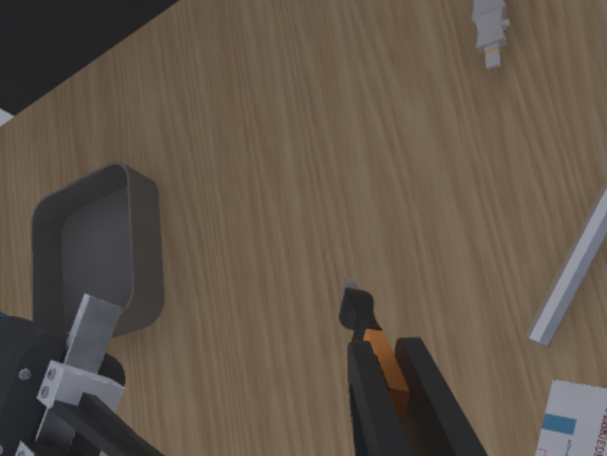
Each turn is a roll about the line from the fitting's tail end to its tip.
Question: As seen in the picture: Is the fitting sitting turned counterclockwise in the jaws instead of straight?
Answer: No
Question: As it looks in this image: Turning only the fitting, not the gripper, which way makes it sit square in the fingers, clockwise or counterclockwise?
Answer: Counterclockwise
